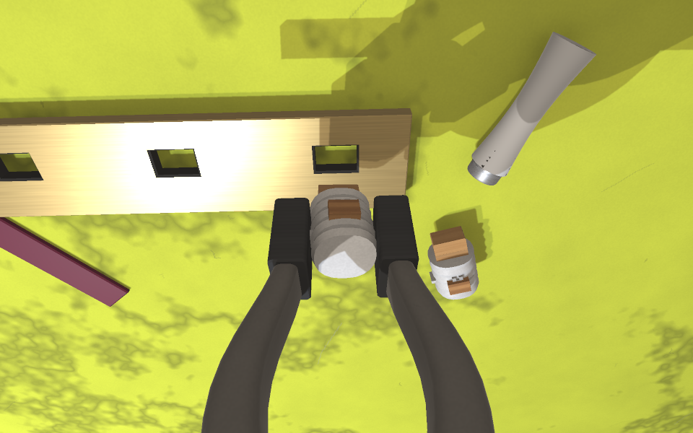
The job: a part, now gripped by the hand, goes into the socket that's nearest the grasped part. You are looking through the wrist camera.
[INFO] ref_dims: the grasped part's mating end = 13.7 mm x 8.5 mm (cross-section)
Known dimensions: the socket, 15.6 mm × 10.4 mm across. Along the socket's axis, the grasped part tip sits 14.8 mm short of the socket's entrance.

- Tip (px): (337, 194)
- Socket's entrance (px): (335, 159)
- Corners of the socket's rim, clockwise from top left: (313, 147), (357, 146), (357, 171), (315, 172)
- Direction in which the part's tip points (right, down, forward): [-0.08, -0.62, 0.78]
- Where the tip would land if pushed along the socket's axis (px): (337, 171)
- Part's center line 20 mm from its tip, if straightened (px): (337, 230)
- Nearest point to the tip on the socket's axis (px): (335, 181)
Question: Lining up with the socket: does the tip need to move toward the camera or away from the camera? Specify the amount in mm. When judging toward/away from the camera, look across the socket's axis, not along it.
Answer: Toward, 5.2 mm
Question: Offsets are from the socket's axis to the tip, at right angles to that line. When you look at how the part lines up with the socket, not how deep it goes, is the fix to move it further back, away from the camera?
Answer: No
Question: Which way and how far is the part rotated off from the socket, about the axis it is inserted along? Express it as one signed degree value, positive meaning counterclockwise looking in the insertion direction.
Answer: -4°
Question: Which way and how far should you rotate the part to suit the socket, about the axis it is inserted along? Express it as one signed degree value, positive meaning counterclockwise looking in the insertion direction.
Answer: +4°
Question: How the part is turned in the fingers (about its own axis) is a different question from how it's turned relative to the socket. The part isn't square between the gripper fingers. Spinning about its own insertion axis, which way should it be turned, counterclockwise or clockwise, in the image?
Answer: counterclockwise
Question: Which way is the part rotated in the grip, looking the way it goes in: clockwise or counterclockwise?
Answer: clockwise
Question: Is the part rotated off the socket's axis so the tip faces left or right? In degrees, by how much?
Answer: Left, 4°
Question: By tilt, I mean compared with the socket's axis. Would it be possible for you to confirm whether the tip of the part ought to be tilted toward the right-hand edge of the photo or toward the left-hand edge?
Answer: It ought to be tilted toward the right-hand edge.
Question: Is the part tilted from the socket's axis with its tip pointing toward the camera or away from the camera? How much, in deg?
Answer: Toward, 1°
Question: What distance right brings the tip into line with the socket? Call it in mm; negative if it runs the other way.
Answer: -0.6
